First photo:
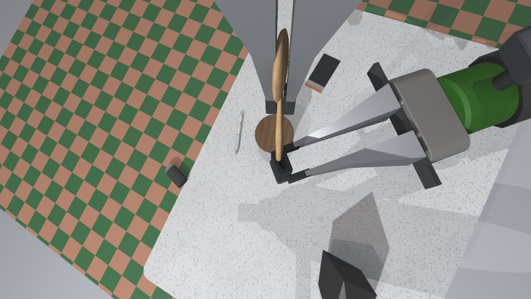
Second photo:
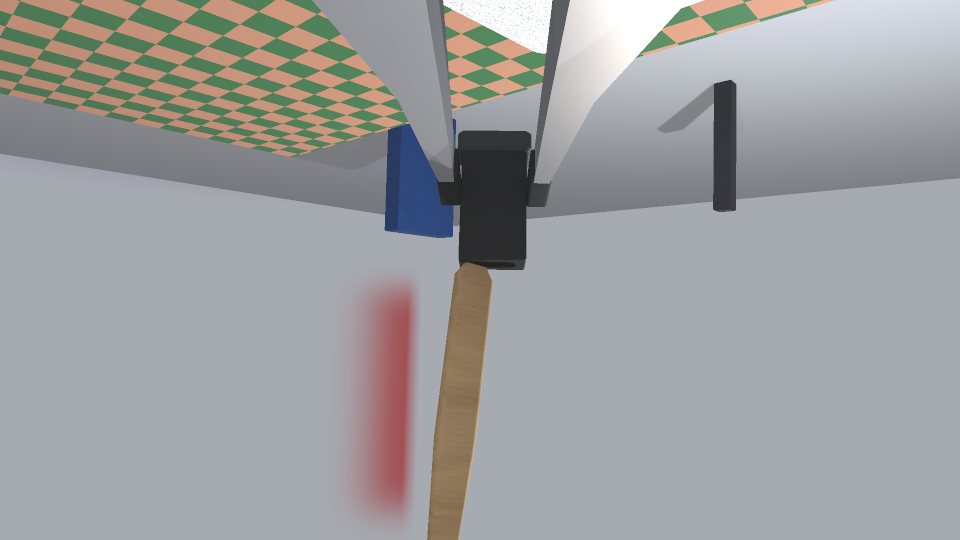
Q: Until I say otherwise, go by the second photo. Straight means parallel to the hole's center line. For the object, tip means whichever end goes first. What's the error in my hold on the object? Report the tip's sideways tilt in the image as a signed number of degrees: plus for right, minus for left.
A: 5°
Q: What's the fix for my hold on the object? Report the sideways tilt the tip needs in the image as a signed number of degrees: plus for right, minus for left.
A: -5°
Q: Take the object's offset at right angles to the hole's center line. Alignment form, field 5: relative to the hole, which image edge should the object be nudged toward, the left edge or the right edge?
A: Right edge
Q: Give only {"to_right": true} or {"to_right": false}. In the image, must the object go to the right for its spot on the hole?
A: {"to_right": true}
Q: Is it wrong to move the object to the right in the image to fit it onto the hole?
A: No
